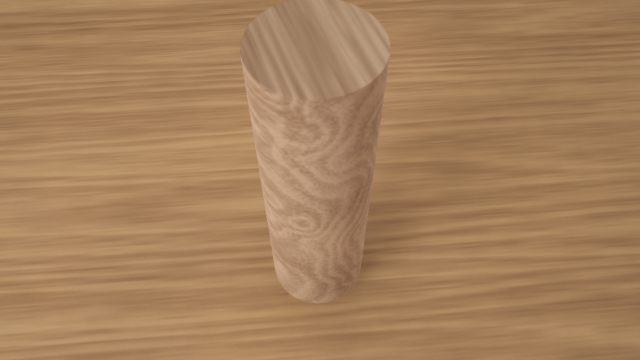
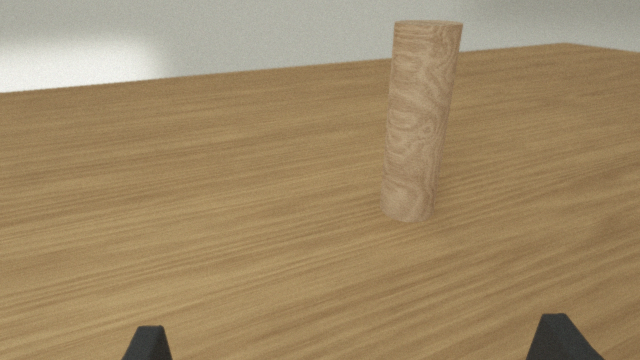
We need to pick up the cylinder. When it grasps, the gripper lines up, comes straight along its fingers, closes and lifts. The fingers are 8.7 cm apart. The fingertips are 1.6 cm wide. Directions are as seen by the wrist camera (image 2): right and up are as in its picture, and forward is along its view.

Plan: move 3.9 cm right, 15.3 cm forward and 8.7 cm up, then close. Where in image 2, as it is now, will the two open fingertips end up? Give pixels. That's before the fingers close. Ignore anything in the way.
(325, 109) and (459, 107)

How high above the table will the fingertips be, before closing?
6.6 cm

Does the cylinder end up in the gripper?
Yes.
